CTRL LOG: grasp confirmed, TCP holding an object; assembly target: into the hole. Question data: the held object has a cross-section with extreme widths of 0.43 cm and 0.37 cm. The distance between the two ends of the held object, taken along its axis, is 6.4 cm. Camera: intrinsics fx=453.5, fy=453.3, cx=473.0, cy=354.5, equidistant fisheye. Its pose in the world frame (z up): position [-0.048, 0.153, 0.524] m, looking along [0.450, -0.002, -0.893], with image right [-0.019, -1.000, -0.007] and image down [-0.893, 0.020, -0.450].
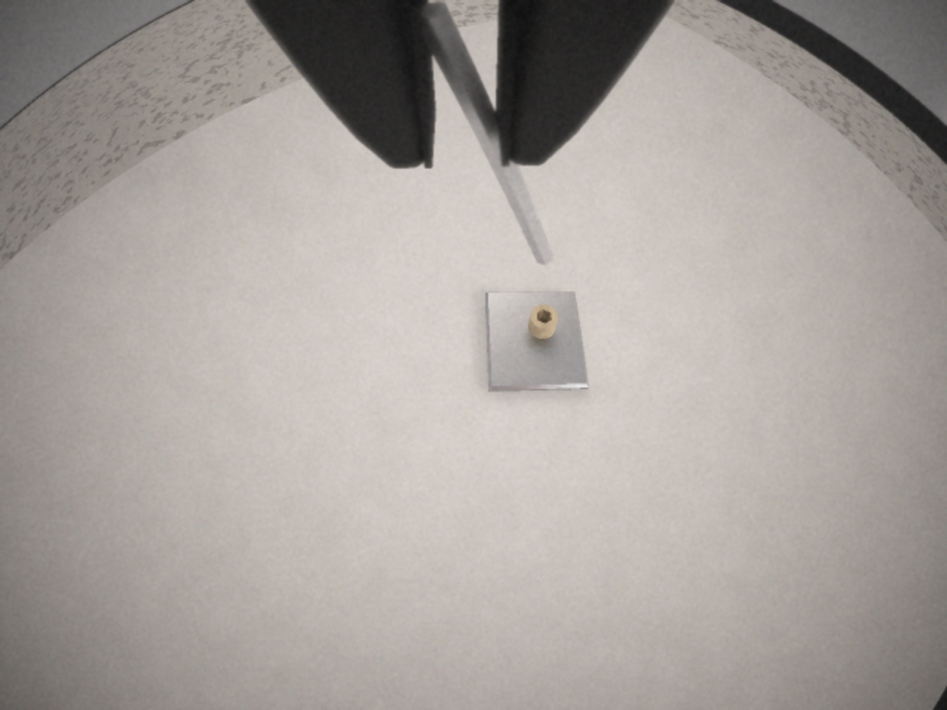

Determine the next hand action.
Tilt the object's top 15 degrees right and 15 degrees to the far side, pivoting on its tip. Shift the object 0.0031 m right and 0.0073 m to the far side. Then push it straight in.

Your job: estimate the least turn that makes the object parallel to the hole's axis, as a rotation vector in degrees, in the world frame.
[19, 10, 0]

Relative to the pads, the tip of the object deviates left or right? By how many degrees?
right, 19 degrees

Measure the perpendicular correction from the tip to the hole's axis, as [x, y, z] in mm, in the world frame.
[6.1, -5.0, 0.0]

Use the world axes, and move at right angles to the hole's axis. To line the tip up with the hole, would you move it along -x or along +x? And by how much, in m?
+x, 0.0061 m

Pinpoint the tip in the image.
[544, 257]

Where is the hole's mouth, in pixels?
[544, 316]

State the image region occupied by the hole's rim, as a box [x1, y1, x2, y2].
[536, 309, 551, 323]

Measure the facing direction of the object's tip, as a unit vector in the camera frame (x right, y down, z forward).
[0.33, 0.26, 0.91]

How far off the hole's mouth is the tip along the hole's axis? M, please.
0.0351 m

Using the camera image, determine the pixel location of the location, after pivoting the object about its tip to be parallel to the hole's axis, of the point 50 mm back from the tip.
[581, 48]

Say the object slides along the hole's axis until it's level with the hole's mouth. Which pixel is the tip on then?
[529, 334]
